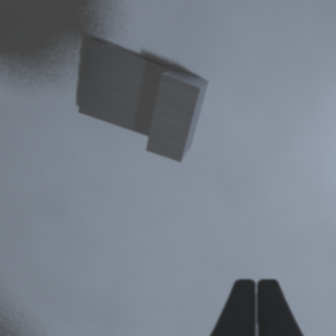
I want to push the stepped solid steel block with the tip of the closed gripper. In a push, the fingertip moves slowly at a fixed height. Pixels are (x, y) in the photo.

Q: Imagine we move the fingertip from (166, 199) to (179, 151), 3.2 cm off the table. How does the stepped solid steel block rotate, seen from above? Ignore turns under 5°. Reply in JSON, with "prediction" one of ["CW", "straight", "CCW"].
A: {"prediction": "CCW"}
